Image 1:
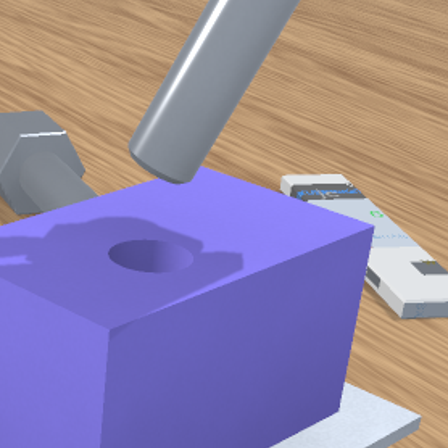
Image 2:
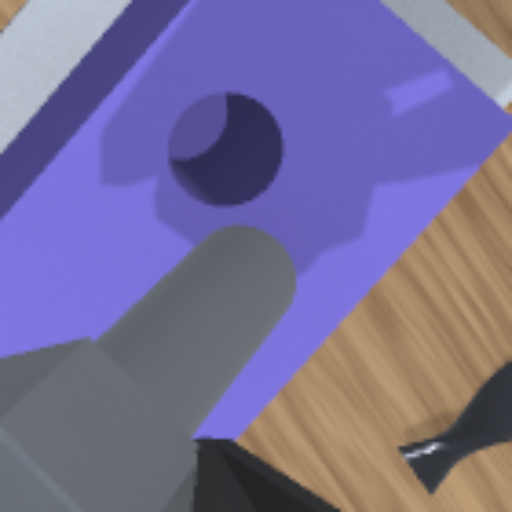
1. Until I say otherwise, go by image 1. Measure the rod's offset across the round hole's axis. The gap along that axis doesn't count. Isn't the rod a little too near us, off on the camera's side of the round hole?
No
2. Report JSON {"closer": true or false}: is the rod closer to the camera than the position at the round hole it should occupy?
{"closer": false}
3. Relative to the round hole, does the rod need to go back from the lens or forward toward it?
Forward toward the lens, 13.9 mm.
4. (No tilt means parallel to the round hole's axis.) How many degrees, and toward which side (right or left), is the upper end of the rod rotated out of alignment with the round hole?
25° to the right
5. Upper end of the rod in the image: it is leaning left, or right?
right
